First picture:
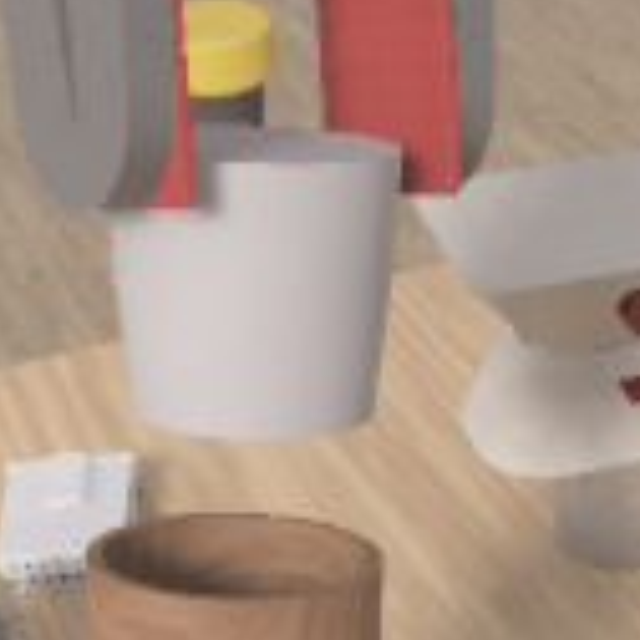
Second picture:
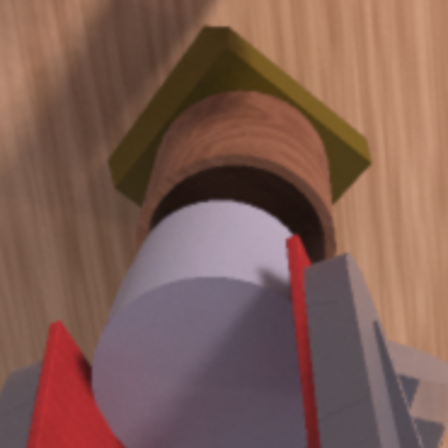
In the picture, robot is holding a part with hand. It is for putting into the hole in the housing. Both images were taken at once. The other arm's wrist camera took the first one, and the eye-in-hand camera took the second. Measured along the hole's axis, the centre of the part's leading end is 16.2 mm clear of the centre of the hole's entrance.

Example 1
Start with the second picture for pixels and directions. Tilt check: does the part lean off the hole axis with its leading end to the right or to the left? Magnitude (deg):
left, 1°
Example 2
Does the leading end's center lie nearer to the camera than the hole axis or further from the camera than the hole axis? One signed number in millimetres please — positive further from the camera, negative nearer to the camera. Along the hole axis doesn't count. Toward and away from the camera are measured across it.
-2.9
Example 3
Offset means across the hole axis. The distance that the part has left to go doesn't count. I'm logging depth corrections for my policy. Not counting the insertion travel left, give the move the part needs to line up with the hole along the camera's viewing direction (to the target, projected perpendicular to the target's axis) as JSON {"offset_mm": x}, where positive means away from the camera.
{"offset_mm": 2.9}
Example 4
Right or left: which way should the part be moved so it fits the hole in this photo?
right
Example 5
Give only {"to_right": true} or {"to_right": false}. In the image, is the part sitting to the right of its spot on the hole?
{"to_right": false}
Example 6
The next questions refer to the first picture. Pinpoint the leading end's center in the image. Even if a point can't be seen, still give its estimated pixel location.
[255, 410]
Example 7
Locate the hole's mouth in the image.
[235, 554]
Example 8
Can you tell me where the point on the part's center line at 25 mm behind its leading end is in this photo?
[253, 157]
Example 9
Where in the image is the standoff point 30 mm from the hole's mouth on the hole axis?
[236, 267]
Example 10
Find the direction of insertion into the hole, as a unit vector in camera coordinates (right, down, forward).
[-0.07, 0.93, 0.37]
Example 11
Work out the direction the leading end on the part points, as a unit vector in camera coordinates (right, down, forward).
[-0.05, 0.93, 0.37]
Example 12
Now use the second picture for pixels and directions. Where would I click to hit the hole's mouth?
[235, 249]
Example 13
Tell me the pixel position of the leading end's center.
[221, 280]
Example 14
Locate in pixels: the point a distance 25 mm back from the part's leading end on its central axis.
[213, 378]
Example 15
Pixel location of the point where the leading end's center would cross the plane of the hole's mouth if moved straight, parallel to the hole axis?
[226, 231]
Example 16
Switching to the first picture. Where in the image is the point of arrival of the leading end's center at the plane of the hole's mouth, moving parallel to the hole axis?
[254, 562]
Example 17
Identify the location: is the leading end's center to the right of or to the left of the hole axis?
right
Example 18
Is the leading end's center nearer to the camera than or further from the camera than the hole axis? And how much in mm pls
nearer, 2.8 mm
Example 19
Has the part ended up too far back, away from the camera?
No
